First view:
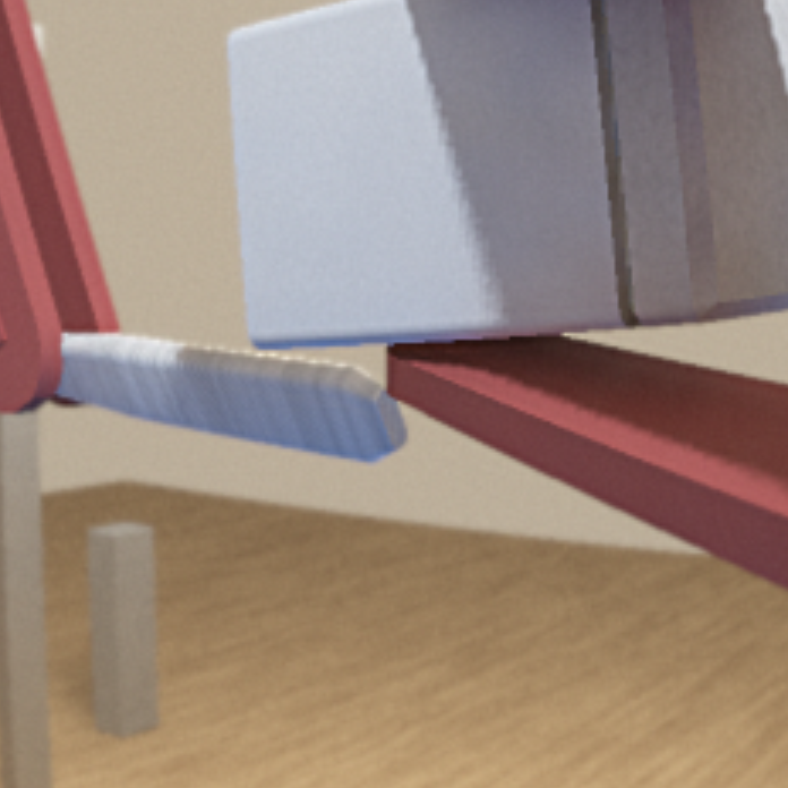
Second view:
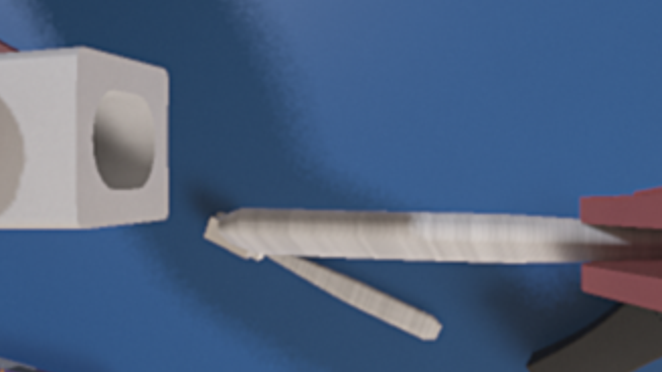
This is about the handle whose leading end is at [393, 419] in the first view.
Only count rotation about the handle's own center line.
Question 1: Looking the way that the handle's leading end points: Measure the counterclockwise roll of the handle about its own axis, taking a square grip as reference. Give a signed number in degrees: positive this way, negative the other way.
-24.9
